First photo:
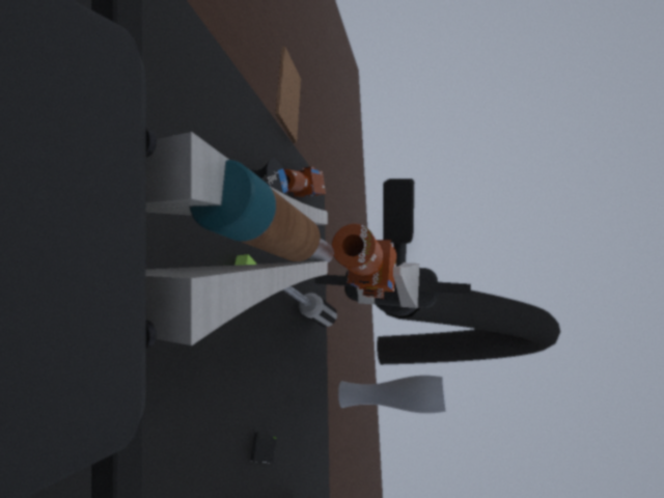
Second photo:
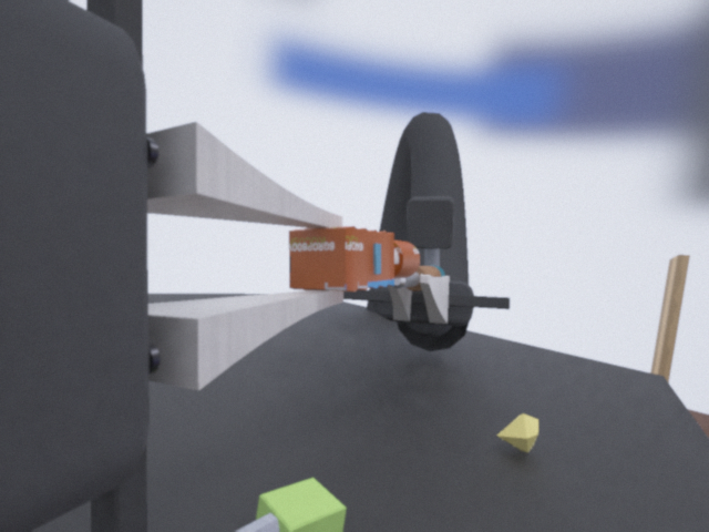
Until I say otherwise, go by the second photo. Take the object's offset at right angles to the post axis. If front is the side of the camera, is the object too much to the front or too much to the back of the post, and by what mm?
Too much to the front, 5 mm.
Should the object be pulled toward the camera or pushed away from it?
pushed
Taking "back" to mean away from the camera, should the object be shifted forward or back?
back
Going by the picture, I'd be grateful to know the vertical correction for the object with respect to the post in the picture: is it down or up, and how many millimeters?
Down, 11 mm
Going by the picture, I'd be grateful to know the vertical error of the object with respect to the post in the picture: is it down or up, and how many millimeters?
Up, 11 mm
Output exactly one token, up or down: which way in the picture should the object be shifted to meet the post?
down
